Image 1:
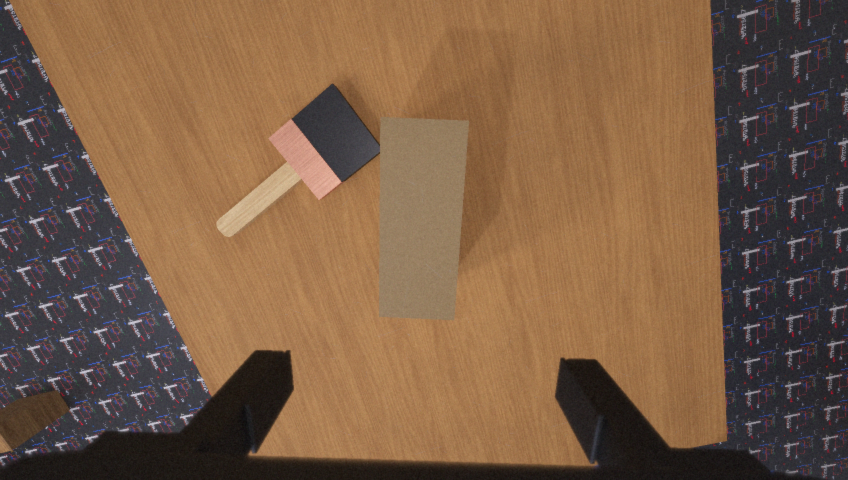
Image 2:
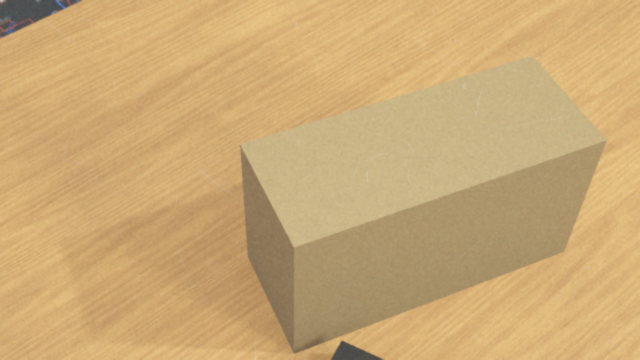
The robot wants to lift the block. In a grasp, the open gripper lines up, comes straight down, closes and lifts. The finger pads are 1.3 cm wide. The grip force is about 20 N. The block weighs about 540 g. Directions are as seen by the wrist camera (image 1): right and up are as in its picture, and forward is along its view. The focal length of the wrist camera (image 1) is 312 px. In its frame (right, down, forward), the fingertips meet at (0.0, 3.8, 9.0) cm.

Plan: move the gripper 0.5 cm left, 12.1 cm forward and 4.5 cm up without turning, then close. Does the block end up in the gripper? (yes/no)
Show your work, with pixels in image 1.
Open fingertips: (361, 228) and (473, 231)
Their height above the table: 8.0 cm
Way in: clear.
Between the pads: nothing. They close 0.3 cm short of it.
Answer: no
